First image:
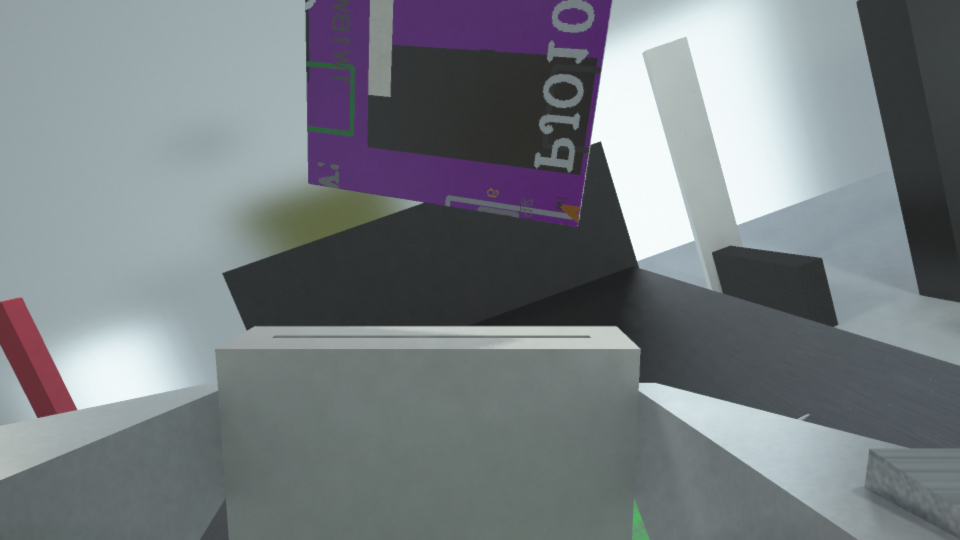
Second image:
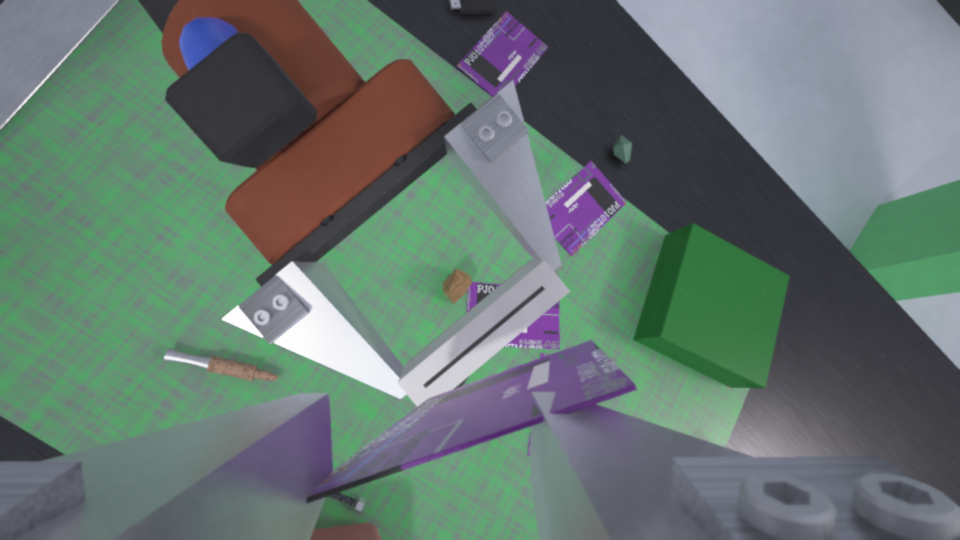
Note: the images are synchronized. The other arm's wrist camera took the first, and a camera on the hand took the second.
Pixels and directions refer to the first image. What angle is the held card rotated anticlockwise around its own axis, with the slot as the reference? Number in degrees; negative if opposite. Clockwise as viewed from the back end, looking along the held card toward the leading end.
-19

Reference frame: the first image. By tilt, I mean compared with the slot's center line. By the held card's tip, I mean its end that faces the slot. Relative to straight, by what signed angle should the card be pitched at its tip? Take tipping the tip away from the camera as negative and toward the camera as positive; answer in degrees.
+11°

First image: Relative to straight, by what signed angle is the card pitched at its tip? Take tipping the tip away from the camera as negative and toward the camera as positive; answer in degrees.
-11°

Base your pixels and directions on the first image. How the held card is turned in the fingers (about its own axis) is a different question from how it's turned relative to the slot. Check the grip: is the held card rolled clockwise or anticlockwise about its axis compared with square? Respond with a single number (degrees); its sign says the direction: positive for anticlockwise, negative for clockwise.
+20

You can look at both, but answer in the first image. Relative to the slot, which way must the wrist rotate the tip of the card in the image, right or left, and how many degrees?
Right, 4 degrees

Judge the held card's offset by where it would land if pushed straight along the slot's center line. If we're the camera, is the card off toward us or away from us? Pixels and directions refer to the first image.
away from us

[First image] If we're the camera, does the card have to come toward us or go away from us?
toward us
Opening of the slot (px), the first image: (431, 336)
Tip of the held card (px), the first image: (432, 203)
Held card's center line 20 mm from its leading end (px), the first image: (439, 89)
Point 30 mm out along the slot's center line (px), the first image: (429, 159)
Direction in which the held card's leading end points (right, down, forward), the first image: [-0.09, 0.95, 0.31]
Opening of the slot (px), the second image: (484, 336)
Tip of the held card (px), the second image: (508, 370)
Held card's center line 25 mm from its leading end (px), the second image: (500, 383)
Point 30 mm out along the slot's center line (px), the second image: (489, 352)
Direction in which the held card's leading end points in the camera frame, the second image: [0.14, 0.06, 0.99]
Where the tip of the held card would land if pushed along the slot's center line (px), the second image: (502, 356)
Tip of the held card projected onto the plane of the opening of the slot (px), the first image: (434, 323)

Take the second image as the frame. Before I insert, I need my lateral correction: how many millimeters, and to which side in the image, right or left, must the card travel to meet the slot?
7 mm, left

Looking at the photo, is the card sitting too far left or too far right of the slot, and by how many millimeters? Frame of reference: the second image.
Too far right, 7 mm

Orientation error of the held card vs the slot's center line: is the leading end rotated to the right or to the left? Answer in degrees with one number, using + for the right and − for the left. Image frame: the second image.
+11

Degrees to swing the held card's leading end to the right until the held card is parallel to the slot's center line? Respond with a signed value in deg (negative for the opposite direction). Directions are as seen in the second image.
-11
